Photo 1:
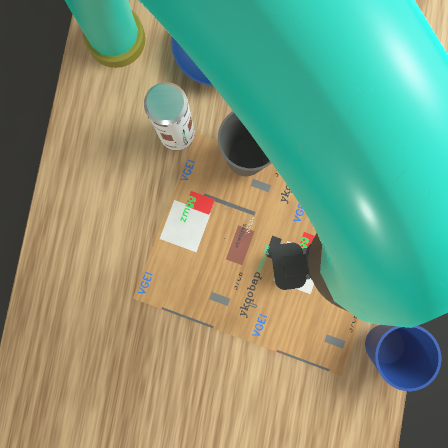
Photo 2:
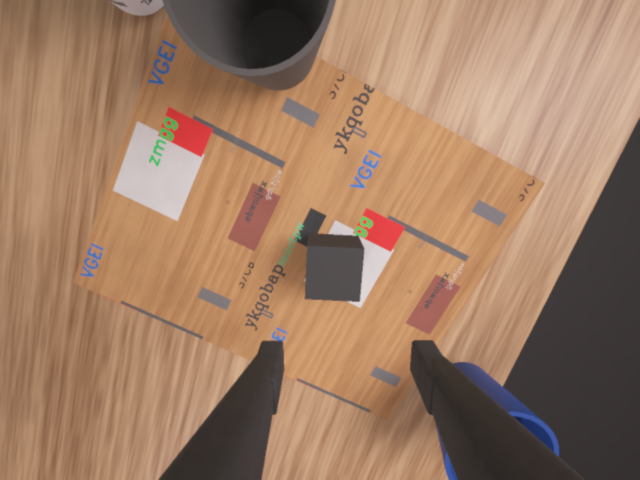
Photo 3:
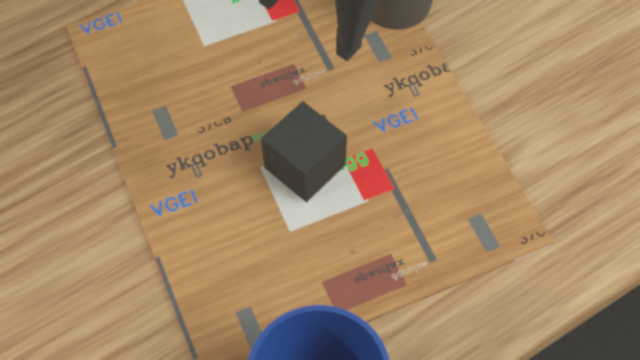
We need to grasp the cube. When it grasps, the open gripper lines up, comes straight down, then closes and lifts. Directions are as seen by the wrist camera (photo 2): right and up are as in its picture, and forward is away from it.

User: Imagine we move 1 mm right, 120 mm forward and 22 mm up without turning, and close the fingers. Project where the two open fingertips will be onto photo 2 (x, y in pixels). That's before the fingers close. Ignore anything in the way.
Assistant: (302, 273) and (369, 272)

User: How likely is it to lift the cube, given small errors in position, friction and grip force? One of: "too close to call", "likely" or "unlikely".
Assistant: too close to call
